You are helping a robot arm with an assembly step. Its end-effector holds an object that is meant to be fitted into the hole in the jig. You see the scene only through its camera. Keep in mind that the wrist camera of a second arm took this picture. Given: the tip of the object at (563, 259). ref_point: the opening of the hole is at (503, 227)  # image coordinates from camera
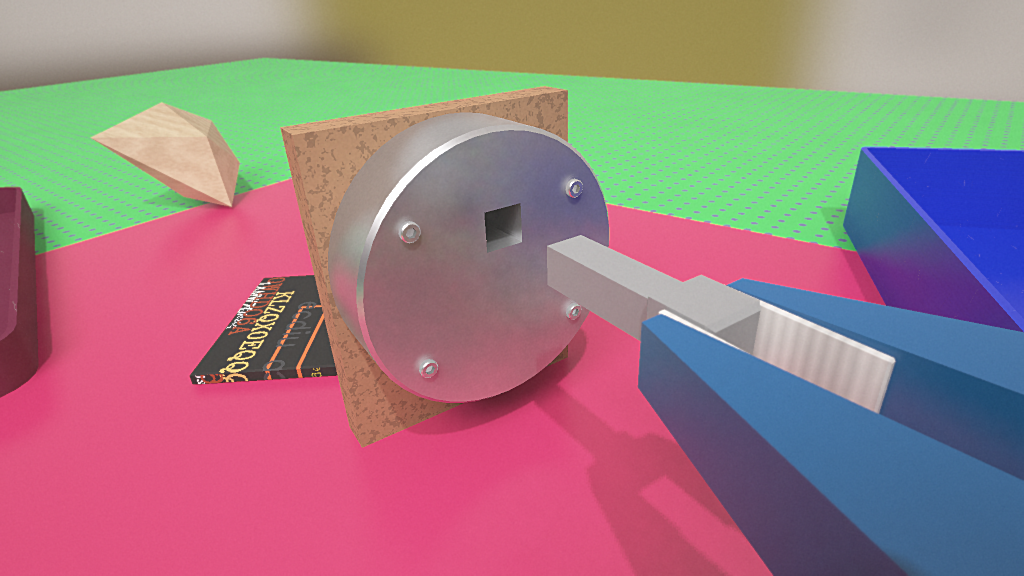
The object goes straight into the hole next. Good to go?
Yes. It's lined up and straight, so guide it straight in.
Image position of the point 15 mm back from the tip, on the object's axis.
(612, 285)
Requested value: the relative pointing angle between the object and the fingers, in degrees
0
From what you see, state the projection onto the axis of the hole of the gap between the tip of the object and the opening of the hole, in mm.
22.7
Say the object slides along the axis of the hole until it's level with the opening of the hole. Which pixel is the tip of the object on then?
(505, 228)
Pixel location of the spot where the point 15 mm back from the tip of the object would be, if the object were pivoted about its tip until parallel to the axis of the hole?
(612, 285)
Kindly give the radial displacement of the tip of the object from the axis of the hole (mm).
0.4
